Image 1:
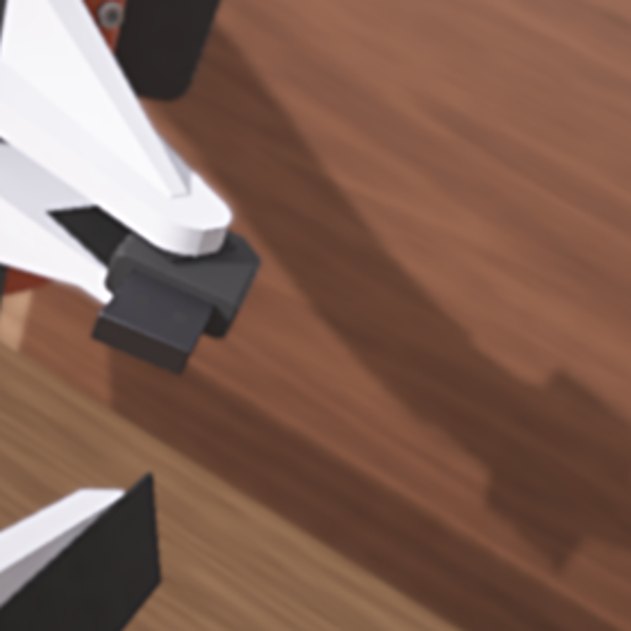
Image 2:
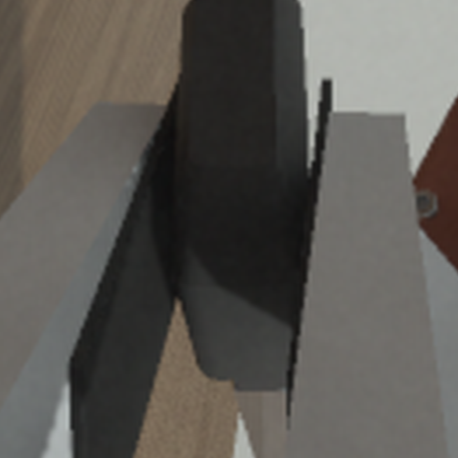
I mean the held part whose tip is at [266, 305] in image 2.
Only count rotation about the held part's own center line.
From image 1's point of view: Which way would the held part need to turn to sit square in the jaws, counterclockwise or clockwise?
counterclockwise

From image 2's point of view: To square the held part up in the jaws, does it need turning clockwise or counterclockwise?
clockwise

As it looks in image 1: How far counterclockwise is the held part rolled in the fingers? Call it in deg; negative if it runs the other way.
-5

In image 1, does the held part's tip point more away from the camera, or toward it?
toward
